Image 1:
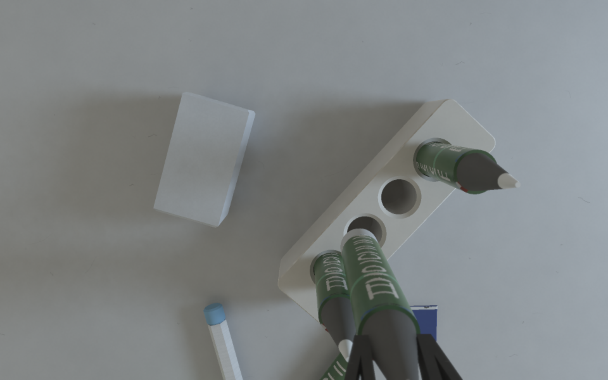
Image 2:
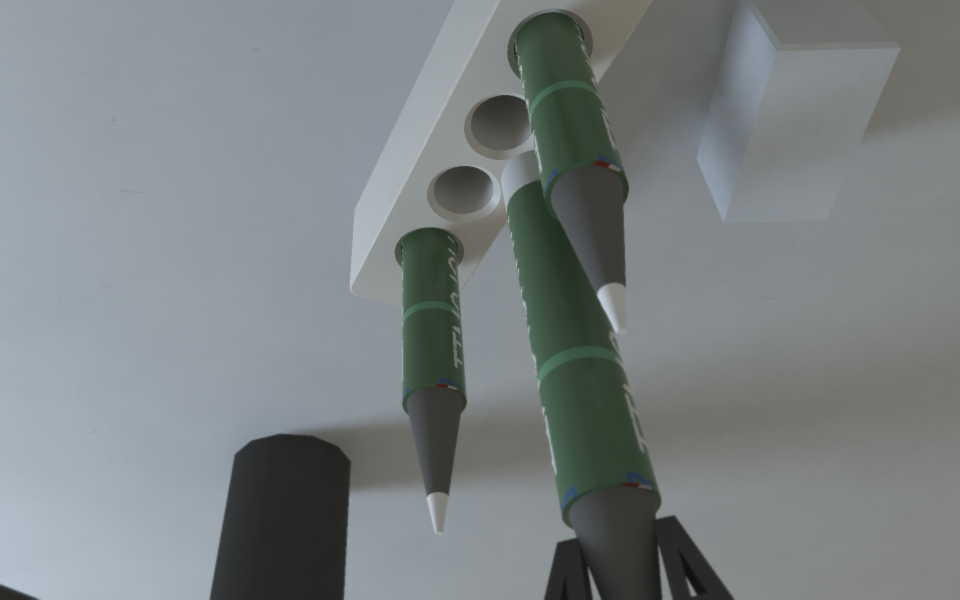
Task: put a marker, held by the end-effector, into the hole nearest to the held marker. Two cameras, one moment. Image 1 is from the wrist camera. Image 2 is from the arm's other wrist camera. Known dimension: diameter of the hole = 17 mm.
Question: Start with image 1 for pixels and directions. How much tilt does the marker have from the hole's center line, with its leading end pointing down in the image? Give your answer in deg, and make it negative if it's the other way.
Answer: 0
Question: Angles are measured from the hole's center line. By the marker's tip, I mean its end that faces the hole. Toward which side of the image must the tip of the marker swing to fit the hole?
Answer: Left
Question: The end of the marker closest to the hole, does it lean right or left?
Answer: It leans right.
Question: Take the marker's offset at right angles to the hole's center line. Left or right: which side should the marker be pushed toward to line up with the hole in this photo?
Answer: right
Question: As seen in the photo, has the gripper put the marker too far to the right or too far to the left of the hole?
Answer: It has put it too far to the left.
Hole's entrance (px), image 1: x=365, y=234
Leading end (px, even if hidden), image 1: x=358, y=246
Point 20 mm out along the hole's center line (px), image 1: x=370, y=244
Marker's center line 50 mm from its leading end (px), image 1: x=372, y=284
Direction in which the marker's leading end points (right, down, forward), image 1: [0.02, -0.15, 0.99]
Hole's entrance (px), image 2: x=503, y=127
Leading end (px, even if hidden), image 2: x=534, y=175
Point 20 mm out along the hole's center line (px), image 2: x=511, y=175
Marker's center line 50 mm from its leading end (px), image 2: x=570, y=331
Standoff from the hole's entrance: 22.3 mm
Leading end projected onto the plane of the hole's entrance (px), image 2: x=524, y=122
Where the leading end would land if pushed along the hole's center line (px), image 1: x=353, y=234
